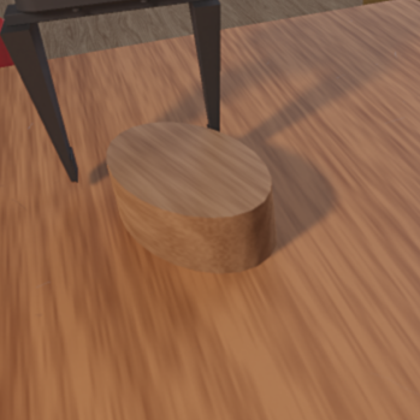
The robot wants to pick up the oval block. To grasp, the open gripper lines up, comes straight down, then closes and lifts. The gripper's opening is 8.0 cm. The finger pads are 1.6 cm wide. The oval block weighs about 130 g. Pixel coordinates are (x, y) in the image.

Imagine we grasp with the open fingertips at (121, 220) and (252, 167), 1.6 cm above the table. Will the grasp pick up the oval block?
Yes.
